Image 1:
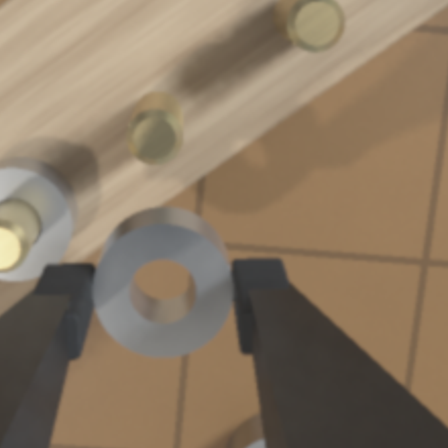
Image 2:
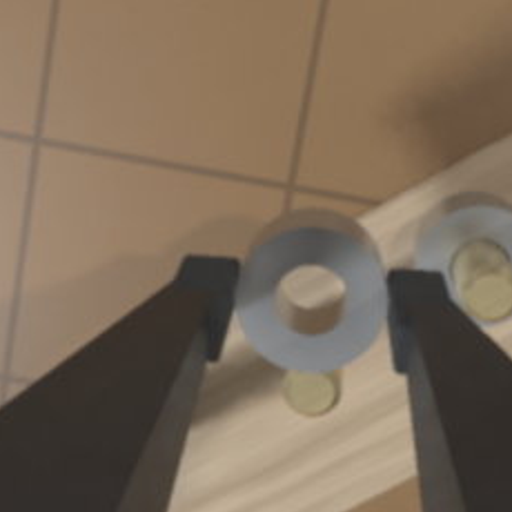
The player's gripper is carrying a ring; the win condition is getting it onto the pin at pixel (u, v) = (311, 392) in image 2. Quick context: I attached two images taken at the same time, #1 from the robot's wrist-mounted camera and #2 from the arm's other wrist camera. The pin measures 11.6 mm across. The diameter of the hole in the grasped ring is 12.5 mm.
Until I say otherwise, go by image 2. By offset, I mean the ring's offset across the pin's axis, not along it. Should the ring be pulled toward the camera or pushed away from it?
pushed
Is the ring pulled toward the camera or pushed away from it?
pulled
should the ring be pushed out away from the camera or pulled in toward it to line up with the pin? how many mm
pushed out away from the camera, 25.4 mm
